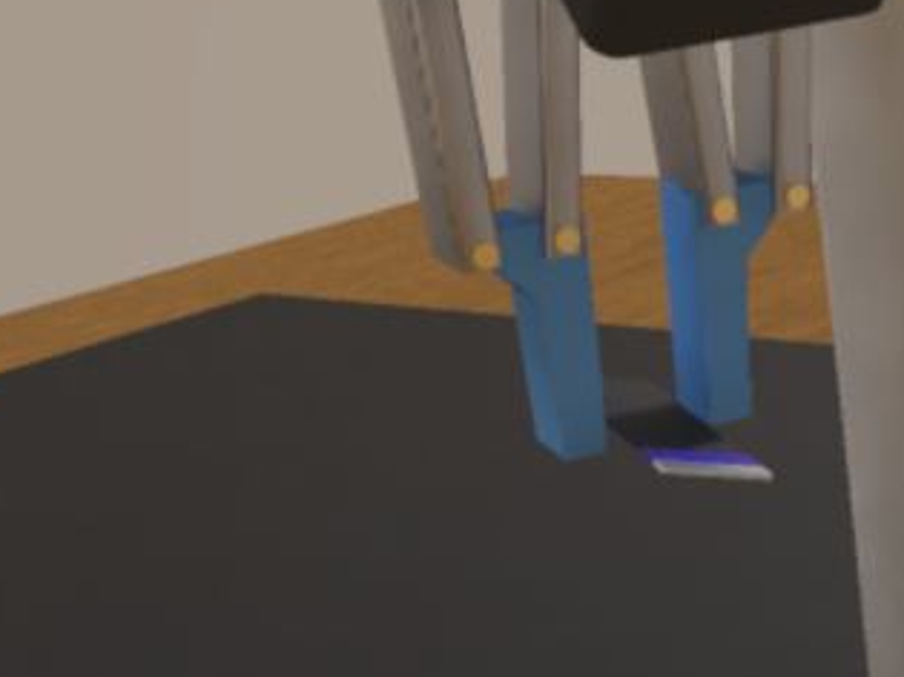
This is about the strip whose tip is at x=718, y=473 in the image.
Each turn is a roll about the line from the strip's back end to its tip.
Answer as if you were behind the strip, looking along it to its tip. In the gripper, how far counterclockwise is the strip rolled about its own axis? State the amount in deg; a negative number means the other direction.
18
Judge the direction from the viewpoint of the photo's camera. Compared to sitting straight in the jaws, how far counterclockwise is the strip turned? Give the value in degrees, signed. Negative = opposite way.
-18
